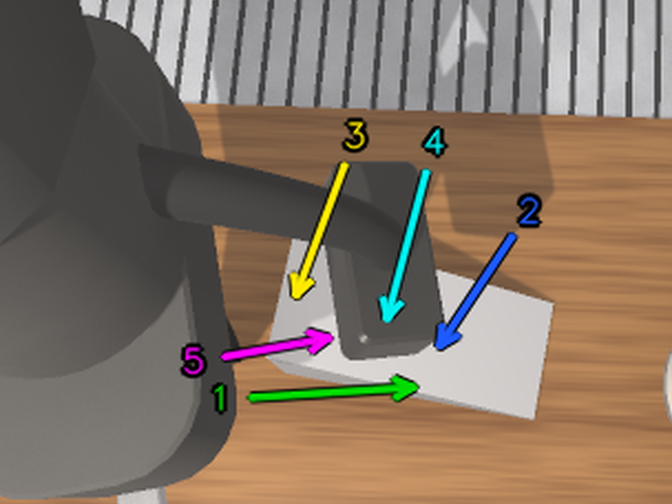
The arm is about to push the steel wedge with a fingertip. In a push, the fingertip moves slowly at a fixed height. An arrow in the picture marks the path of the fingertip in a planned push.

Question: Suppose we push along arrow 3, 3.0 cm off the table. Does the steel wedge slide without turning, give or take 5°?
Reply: No

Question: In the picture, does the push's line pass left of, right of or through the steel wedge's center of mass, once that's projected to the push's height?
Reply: Left of it

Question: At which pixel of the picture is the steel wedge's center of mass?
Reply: [382, 325]

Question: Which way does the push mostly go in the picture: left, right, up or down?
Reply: down

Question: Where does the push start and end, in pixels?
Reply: From [344, 165] to [296, 295]
